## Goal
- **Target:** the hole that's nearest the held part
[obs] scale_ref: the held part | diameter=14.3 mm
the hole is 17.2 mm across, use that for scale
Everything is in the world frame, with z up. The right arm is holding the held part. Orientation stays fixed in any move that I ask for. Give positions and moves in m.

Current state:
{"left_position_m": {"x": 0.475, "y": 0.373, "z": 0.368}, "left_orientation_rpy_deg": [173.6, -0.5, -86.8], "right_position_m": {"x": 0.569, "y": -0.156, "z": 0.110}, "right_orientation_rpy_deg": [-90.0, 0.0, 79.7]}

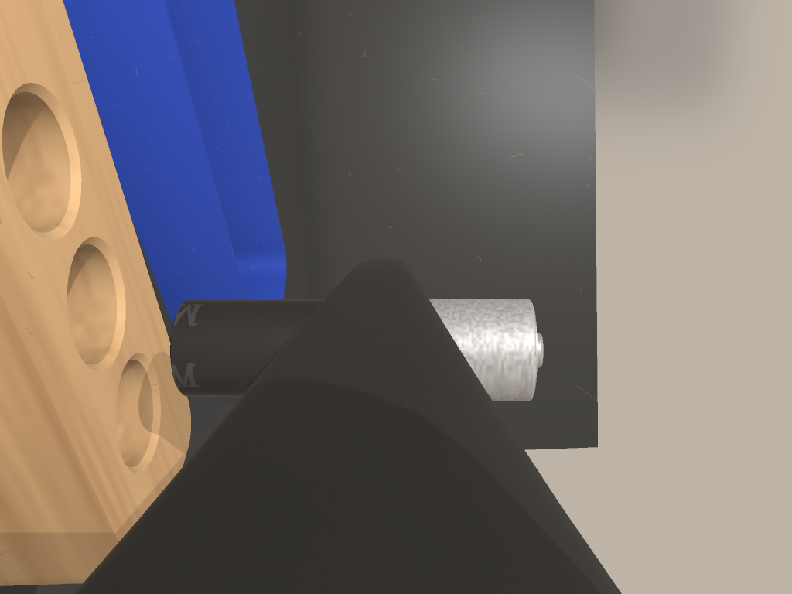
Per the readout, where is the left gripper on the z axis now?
0.368
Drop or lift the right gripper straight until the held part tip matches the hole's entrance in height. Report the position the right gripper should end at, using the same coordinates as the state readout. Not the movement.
{"x": 0.569, "y": -0.156, "z": 0.098}
